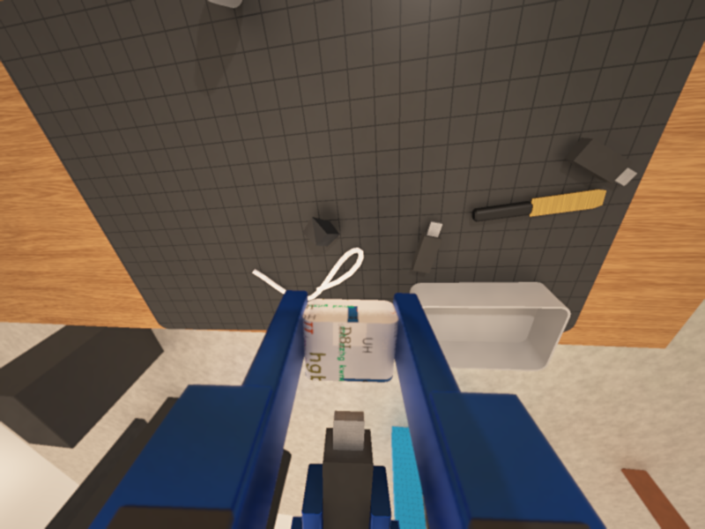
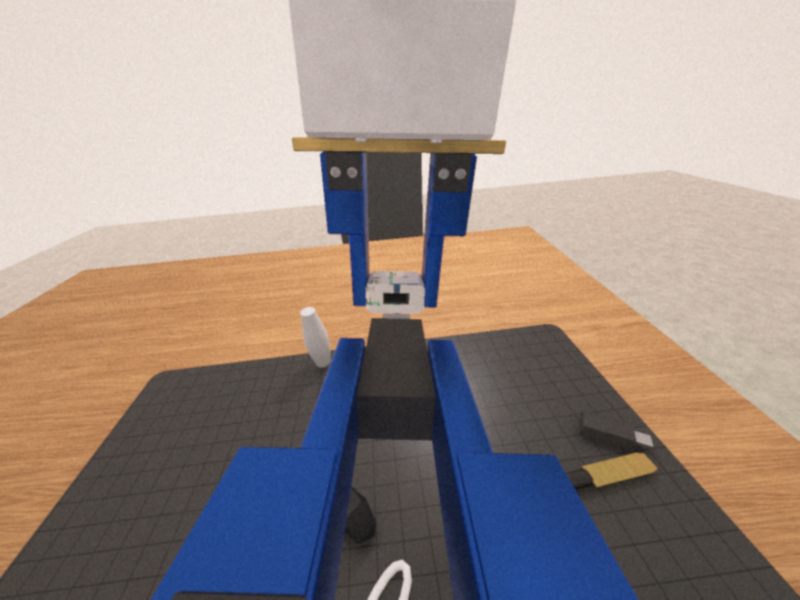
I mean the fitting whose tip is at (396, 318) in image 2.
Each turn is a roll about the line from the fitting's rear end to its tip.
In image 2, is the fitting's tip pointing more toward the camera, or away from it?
Away
